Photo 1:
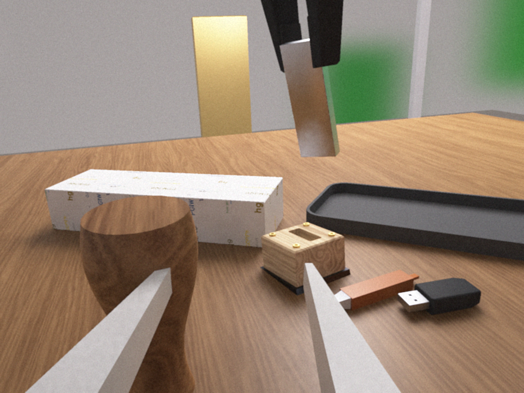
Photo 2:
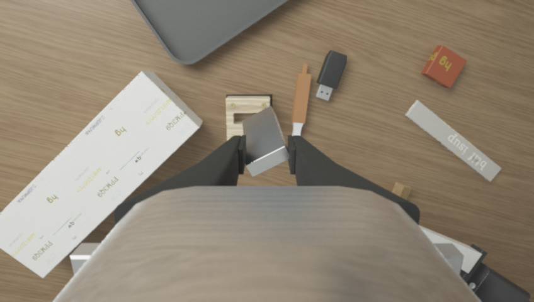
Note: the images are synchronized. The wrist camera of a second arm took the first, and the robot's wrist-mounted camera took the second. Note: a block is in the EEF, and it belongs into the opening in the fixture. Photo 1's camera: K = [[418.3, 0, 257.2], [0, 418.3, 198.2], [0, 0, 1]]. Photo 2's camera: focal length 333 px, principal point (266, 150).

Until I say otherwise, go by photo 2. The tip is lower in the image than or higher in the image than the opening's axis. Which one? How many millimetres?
Higher, 8.1 mm

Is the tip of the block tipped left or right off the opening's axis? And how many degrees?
Left, 4°

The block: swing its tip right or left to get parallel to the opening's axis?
Right

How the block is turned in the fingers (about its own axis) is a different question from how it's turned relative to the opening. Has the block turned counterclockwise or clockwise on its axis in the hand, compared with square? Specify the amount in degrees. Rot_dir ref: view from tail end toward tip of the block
Counterclockwise, 27°

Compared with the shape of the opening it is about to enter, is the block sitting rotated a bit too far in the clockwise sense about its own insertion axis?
No

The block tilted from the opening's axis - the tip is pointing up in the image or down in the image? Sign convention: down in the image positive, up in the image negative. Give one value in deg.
-12
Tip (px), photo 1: (320, 154)
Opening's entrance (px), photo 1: (304, 234)
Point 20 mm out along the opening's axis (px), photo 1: (302, 204)
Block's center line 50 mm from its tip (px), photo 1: (306, 70)
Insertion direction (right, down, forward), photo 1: [0.08, 0.96, 0.27]
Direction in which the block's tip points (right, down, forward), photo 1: [0.22, 0.88, 0.42]
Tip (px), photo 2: (258, 117)
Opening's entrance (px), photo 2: (247, 118)
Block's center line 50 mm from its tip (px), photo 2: (265, 148)
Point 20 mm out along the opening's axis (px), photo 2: (246, 122)
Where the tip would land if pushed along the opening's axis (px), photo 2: (258, 108)
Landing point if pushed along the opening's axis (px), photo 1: (323, 235)
